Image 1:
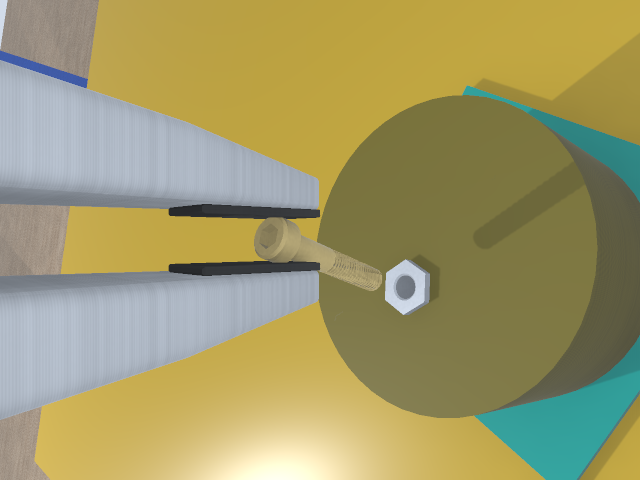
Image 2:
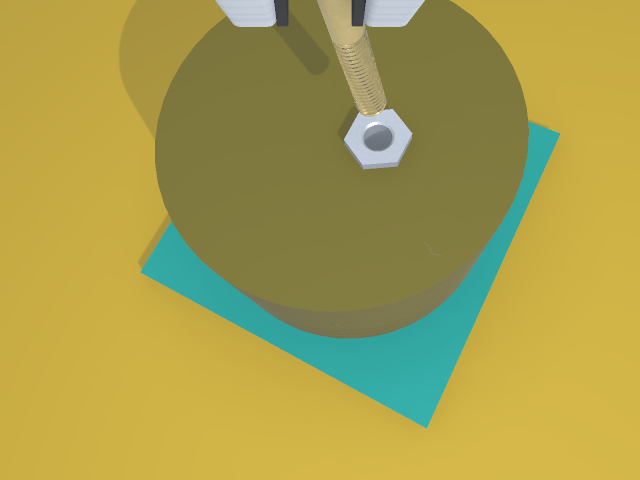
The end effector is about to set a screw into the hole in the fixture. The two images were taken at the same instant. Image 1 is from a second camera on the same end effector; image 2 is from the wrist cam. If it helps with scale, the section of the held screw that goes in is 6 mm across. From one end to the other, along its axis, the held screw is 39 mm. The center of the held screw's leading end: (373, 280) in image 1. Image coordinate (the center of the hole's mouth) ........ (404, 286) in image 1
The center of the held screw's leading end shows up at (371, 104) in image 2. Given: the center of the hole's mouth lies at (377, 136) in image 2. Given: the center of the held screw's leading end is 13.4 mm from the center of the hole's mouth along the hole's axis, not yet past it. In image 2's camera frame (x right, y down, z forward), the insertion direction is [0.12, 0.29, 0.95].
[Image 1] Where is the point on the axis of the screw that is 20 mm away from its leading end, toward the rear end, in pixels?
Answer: (325, 259)
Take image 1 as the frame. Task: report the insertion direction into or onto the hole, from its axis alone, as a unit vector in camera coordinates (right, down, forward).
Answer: [0.71, 0.12, 0.70]
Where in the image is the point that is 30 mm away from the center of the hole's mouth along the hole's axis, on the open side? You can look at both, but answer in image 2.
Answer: (375, 49)
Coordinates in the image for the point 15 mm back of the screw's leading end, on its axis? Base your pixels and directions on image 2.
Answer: (354, 52)
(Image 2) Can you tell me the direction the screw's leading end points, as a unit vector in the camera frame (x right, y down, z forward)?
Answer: [0.28, 0.37, 0.89]
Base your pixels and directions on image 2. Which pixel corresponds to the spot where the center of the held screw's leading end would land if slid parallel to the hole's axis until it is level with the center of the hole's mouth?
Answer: (373, 137)
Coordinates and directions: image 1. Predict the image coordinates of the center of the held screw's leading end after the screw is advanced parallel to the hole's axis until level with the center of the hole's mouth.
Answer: (404, 283)
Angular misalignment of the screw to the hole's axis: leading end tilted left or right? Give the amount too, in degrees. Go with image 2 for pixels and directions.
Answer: 10° right
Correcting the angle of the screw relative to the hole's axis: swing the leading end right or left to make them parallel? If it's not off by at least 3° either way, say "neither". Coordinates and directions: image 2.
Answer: left
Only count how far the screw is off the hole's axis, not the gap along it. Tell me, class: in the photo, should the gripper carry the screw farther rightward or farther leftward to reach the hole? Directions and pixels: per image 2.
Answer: It should carry it farther rightward.
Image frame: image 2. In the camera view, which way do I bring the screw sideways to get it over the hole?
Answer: To the right
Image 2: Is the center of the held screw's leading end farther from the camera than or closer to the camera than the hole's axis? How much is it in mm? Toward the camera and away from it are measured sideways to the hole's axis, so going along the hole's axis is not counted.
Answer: 0.1 mm closer
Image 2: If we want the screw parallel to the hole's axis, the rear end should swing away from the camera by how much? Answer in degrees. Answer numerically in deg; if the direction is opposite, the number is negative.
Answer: -5
